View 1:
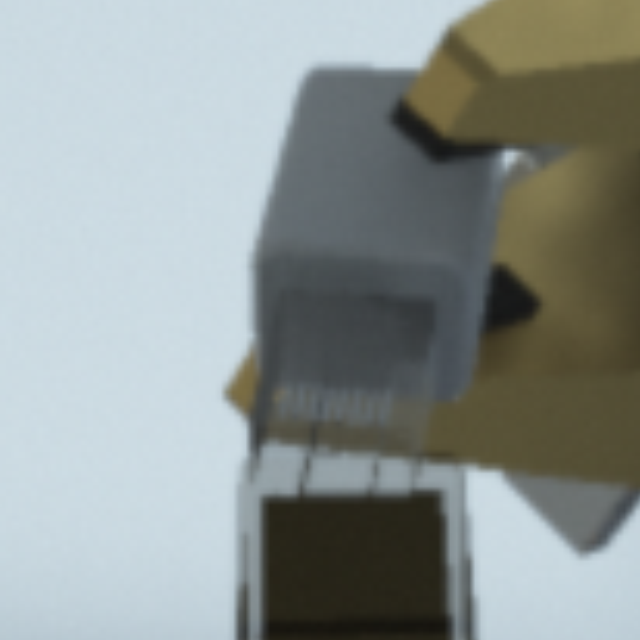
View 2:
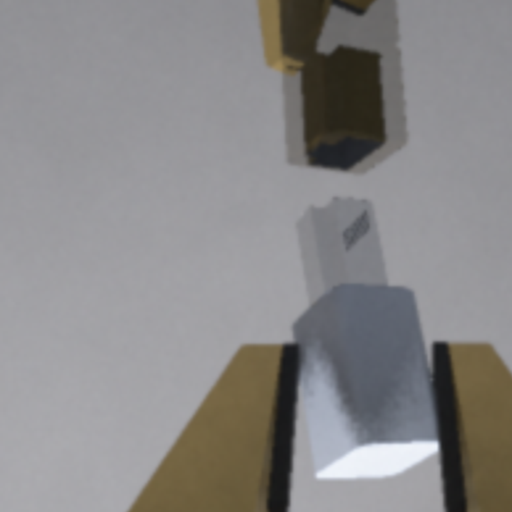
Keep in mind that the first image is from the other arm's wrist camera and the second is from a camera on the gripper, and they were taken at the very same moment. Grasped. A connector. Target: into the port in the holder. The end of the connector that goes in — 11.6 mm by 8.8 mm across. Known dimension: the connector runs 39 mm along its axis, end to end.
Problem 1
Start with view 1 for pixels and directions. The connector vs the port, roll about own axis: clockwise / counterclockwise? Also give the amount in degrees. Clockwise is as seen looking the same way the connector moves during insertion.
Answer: 0 degrees
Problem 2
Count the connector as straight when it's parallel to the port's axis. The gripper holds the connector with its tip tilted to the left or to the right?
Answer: The tip is tilted to the left.
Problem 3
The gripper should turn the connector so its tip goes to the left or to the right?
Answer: So the tip goes to the right.
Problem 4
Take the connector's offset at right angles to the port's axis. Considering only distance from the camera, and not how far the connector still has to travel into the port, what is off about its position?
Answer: It is too far from the camera
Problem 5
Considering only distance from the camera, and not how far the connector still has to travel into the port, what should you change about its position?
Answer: Move it closer to the camera
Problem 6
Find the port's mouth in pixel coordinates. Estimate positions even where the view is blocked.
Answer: (353, 533)
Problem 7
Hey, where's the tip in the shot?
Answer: (331, 462)
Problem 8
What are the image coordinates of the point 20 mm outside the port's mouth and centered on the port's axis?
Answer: (348, 350)
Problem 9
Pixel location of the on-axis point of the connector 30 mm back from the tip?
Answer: (387, 206)
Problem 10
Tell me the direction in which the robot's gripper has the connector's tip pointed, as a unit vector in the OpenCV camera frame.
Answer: [-0.16, 0.70, -0.70]
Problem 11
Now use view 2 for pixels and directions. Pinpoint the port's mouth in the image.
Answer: (346, 154)
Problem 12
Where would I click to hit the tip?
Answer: (334, 216)
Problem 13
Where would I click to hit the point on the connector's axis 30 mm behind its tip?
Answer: (368, 402)
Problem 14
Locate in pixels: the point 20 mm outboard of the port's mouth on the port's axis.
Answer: (354, 279)
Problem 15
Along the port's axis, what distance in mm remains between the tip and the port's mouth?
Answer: 10 mm
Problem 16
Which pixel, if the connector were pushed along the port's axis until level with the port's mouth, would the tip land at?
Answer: (331, 156)
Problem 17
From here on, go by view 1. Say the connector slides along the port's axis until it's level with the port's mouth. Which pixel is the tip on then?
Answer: (332, 555)
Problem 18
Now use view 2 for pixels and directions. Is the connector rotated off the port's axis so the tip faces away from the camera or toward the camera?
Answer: Away
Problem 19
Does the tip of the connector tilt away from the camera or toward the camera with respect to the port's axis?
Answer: Away
